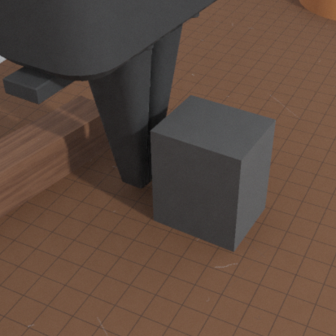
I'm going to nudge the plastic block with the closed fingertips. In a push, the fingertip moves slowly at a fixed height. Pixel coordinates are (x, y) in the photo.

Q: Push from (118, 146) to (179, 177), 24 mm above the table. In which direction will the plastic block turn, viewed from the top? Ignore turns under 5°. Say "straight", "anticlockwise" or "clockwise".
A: anticlockwise

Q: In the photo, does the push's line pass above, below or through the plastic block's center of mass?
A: Below it

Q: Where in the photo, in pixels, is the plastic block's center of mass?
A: (211, 172)

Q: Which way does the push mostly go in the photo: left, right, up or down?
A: right
